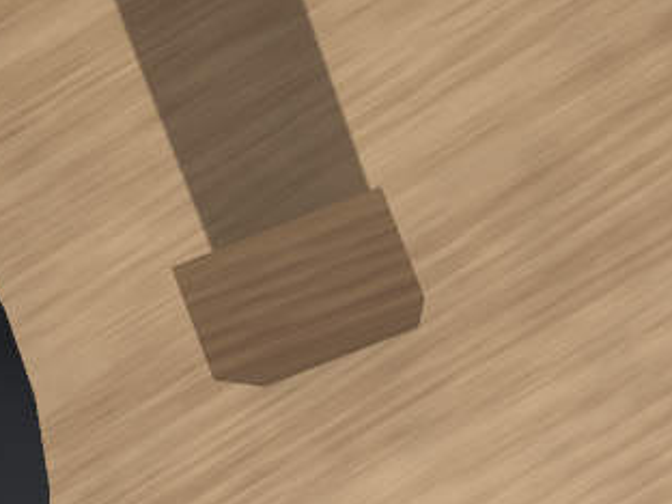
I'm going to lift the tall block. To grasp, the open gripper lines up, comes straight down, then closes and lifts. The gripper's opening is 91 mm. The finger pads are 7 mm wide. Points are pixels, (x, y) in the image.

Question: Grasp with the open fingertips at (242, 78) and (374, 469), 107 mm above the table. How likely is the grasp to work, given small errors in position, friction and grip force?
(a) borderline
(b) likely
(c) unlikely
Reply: a
